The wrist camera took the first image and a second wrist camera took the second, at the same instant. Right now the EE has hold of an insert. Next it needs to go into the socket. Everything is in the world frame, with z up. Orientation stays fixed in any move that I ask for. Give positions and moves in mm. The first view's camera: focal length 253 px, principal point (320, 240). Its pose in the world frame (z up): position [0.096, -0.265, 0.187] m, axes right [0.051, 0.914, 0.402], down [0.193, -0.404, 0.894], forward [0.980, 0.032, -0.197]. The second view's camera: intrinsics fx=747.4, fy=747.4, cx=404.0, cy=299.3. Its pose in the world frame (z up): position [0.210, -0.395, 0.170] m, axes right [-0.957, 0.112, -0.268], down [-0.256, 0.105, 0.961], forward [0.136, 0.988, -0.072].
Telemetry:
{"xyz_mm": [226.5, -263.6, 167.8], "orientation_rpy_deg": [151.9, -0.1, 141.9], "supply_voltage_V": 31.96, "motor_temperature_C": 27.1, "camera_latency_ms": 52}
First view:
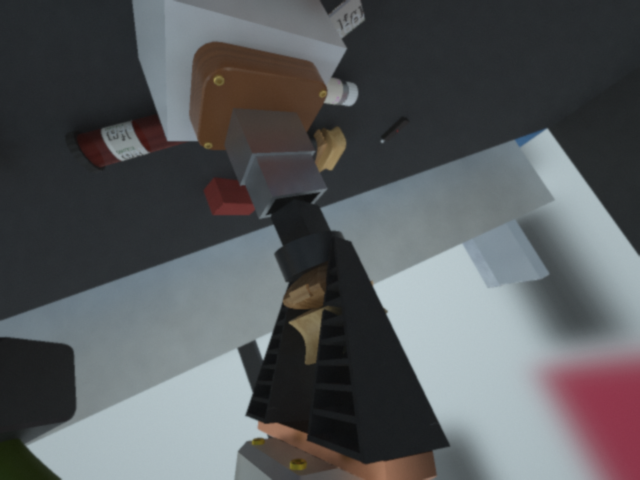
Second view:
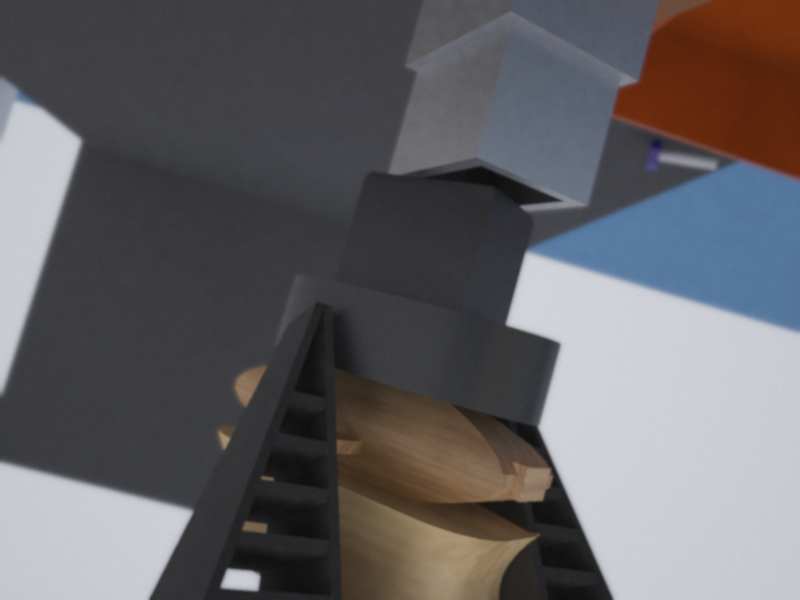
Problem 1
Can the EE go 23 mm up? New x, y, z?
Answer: [226.5, -263.6, 190.8]
